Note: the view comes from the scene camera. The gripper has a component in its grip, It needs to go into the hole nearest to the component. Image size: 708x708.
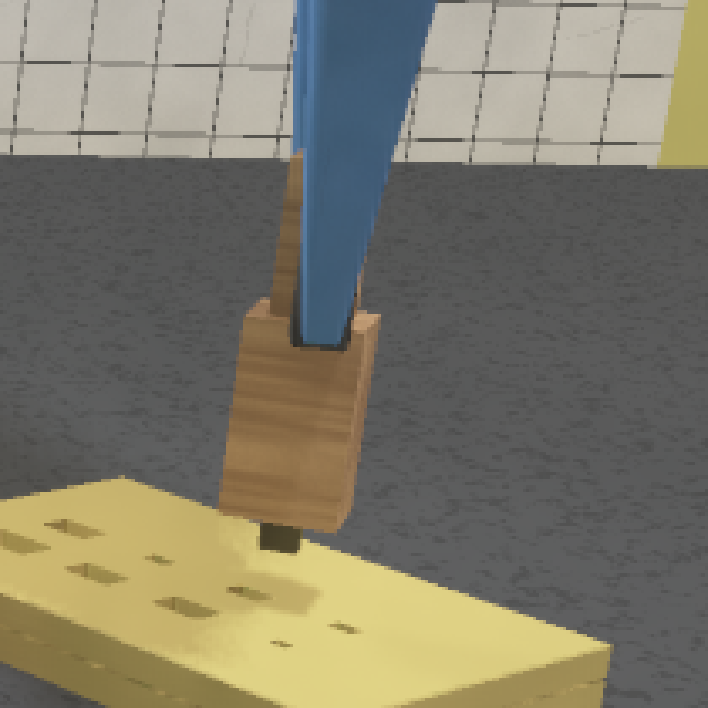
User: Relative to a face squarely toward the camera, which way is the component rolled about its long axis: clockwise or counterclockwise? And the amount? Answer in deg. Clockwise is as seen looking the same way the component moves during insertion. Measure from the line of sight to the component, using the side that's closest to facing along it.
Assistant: Hard to tell from this view: somewhere between 14 degrees clockwise and 25 degrees counterclockwise. I'd look again from closer, or from another side.
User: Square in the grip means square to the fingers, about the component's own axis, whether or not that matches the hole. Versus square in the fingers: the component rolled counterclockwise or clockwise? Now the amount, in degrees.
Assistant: Can't tell exactly from this view: somewhere between 25 degrees clockwise and 14 degrees counterclockwise. I'd look again from closer, or from another side.
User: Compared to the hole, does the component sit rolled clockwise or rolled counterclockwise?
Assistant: Counterclockwise
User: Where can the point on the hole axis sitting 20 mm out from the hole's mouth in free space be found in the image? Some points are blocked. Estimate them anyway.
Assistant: (265, 474)
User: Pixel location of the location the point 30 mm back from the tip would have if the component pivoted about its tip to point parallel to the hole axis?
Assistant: (305, 365)
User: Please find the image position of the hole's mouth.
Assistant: (249, 593)
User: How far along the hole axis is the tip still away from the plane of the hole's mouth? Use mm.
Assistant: 8.7 mm
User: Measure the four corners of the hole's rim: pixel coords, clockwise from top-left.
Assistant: (223, 589), (241, 584), (275, 597), (256, 601)
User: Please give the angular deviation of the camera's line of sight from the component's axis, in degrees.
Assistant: 73 degrees
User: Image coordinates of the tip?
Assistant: (279, 548)
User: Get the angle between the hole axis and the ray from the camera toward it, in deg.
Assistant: 72 degrees
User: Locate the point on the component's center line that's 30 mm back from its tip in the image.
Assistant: (305, 365)
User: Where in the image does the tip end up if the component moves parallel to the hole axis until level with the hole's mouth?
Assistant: (271, 600)
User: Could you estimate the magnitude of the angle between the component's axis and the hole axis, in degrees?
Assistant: 0 degrees
